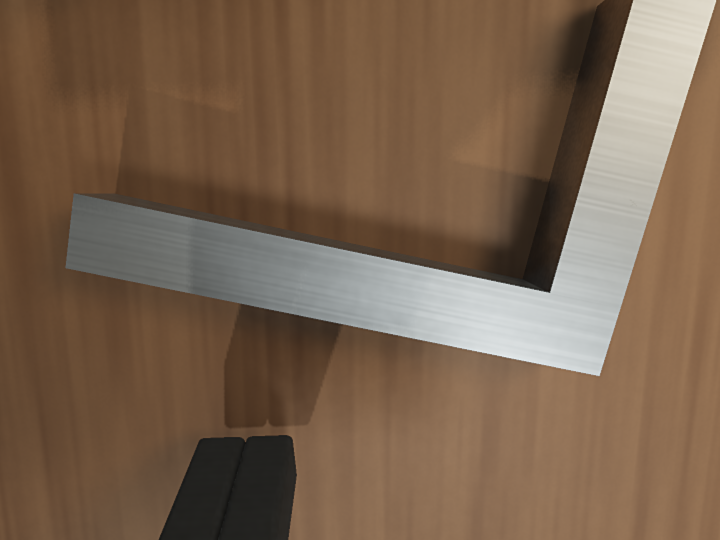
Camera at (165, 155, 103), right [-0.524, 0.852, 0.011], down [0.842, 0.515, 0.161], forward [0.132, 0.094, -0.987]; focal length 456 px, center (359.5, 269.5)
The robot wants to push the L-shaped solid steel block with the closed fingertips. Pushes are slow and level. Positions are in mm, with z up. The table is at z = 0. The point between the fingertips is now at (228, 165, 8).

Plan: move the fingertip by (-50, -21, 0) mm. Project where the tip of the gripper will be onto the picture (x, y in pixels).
(278, 219)

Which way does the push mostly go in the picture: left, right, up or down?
up

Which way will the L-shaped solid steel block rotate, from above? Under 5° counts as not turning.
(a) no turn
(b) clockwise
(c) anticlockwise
b

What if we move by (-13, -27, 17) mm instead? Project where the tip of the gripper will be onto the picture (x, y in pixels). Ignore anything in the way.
(131, 385)

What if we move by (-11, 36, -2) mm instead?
(411, 488)
